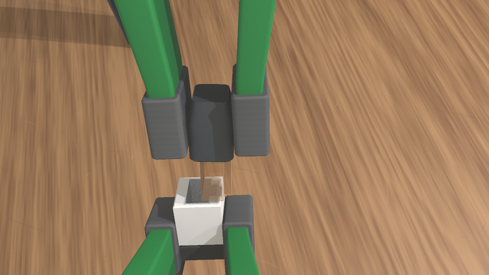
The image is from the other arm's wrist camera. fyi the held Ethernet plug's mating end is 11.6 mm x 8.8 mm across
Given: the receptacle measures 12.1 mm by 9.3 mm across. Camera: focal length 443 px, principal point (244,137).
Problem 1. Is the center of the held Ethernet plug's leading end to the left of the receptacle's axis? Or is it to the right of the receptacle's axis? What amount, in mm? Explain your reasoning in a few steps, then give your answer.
Tip at (213,189), receptacle at (198,190)
Gap along the axis ≈ 1.1 mm
Pushed straight in, it lands at (214,192)
Its miss has a component of 15.1 px to the right
Scale that way ≈ 3.22 px/mm
Offset = 15.1 / 3.22 = 4.7 mm
So: right, 4.7 mm
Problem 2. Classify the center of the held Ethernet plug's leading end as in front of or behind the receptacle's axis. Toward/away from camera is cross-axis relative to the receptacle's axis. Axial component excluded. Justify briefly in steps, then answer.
Tip at (213,189), receptacle at (198,190)
Gap along the axis ≈ 1.1 mm
Pushed straight in, it lands at (214,192)
Its miss has a component of 3.4 px toward the viewer
Scale that way ≈ 1.99 px/mm
Offset = 3.4 / 1.99 = 1.7 mm
So: in front
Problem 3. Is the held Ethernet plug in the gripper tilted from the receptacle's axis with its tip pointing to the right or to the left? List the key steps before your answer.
Tip at (213,189)
30 mm back along its center line: (211,103)
If it were straight, that would be at (205,103)
The difference has a component of 6.2 px to the right
At about 3.66 px/mm, that's 6.2 / 3.66 = 1.7 mm
Its back end leans asin(1.7 / 30) = 3° that way, so its tip points to the left
So: left
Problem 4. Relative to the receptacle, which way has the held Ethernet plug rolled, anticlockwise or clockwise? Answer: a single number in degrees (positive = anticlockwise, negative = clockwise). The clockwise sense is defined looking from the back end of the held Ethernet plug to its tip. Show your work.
Across its tip, its midline runs from (199,189) to (228,189)
Matched to the receptacle, that would run from (199,189) to (228,189)
So it's rolled about 0°
So: 0
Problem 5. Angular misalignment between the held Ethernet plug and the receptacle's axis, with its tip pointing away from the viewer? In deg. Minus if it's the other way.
1
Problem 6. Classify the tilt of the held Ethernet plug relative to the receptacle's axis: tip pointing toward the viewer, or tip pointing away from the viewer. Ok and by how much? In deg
away, 1°
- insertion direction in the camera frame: [0.04, 0.85, 0.52]
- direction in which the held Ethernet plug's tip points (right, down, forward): [-0.02, 0.85, 0.53]
